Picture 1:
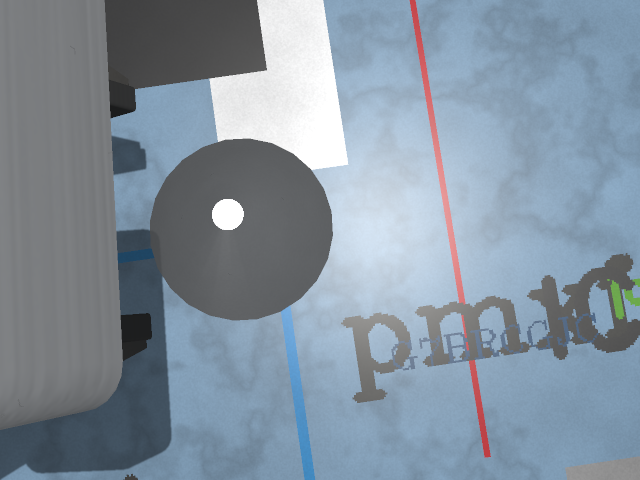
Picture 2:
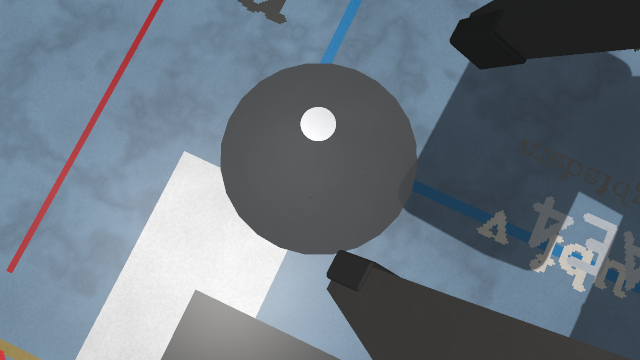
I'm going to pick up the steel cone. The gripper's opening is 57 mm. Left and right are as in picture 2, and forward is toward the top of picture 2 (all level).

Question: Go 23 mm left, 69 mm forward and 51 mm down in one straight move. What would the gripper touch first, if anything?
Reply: The steel cone
